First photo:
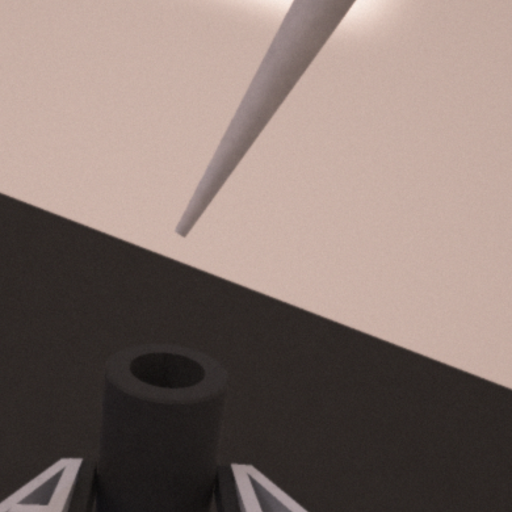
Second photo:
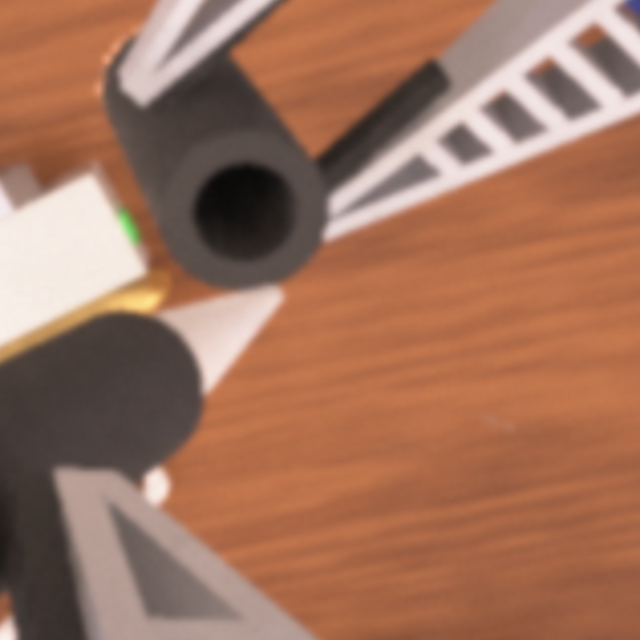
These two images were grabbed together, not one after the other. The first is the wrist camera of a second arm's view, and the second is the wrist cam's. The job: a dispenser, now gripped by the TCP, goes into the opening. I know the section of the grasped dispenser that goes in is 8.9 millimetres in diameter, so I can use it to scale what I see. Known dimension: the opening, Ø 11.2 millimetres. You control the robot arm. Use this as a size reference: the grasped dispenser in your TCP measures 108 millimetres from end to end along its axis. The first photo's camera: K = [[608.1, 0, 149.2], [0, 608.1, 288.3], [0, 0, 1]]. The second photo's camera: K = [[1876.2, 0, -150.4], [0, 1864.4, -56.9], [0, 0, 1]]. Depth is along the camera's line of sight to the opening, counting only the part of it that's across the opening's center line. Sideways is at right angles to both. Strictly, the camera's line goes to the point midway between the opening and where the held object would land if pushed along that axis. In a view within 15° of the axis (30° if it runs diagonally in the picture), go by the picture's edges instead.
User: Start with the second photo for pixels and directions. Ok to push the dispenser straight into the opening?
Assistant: Not yet. Swing the dispenser's rear end 13.9° to the right and 23.3° further from the camera, pivoting on its leading end. Move the dispenser 1.8 mm to the right. Then slide it straight in.
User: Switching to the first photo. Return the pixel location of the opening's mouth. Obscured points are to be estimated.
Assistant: [167, 369]
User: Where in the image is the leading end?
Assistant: [179, 234]
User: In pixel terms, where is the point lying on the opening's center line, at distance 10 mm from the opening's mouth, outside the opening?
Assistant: [173, 306]
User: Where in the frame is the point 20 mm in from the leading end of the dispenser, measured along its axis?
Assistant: [258, 105]
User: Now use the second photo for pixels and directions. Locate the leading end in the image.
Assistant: [273, 294]
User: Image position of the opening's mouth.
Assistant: [244, 212]
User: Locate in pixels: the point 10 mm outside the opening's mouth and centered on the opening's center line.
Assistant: [264, 244]
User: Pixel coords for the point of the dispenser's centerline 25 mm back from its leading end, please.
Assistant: [211, 334]
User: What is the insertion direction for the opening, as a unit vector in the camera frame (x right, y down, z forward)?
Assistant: [0.01, -0.18, 0.98]
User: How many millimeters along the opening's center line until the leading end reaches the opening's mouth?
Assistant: 20.0 mm
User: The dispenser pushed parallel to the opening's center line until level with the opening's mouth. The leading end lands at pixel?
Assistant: [233, 225]
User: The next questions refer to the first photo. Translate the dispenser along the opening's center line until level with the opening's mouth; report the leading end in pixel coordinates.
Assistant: [166, 363]
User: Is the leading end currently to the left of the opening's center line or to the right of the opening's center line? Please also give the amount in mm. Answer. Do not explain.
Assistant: 0.2 mm left
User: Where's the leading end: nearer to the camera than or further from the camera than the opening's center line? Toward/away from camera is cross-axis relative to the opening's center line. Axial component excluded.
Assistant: Further
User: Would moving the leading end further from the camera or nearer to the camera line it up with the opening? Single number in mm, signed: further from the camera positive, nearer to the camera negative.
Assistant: -1.9
